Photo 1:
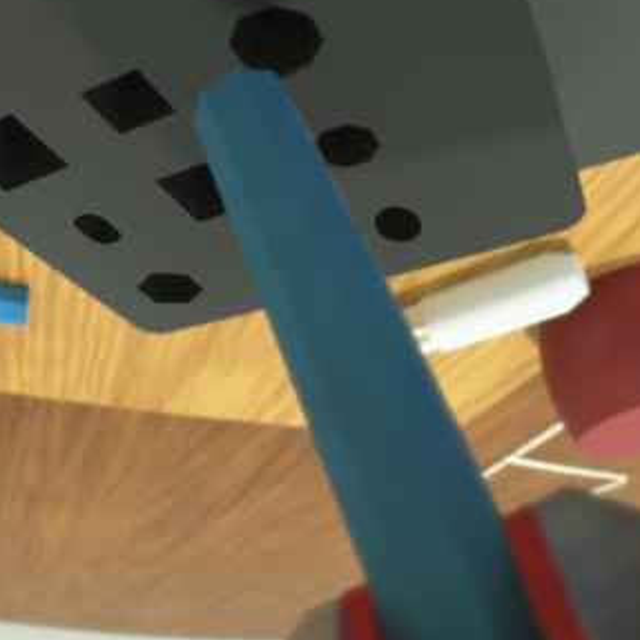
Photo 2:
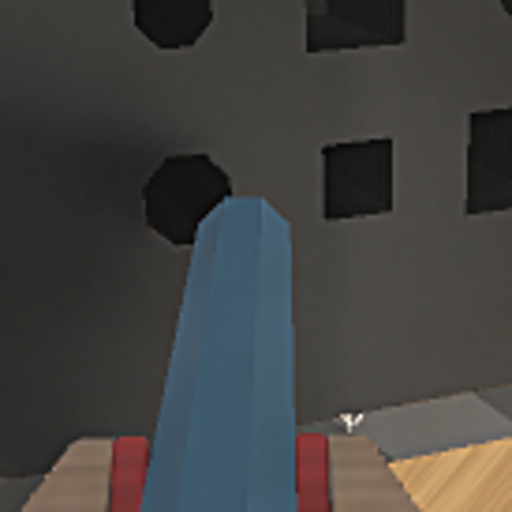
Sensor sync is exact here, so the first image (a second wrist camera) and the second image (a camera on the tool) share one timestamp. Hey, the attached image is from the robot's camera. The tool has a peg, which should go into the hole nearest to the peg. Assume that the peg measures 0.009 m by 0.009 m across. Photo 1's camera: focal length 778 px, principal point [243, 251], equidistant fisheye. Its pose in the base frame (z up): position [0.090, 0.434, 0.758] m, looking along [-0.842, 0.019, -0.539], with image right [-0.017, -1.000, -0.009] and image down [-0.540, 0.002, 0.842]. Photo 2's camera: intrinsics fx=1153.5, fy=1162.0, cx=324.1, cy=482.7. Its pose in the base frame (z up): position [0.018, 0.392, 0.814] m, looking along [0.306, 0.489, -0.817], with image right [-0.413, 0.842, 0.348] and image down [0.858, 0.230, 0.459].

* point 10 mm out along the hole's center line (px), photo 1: [278, 112]
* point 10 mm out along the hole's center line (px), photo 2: [215, 228]
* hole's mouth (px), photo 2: [189, 201]
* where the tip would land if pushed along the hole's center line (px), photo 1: [242, 41]
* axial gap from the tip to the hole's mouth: 9.8 mm
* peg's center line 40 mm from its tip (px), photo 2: [229, 427]
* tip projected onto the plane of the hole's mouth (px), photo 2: [218, 216]
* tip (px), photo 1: [241, 108]
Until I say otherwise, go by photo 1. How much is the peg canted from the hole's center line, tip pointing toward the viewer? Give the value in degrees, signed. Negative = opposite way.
-8.6
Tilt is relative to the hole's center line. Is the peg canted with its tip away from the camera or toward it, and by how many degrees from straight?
Tip away from the camera, 8.6°
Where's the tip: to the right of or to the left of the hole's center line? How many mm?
left, 3.5 mm
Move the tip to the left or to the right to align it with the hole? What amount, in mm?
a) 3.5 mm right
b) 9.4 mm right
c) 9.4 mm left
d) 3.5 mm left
a
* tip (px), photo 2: [245, 243]
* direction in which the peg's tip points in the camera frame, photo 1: [-0.27, -0.72, 0.64]
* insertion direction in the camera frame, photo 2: [-0.35, -0.46, 0.82]
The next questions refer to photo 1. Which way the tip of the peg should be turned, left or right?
It should be turned to the right.
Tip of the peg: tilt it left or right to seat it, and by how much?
Right by 16.5°
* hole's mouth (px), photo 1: [276, 43]
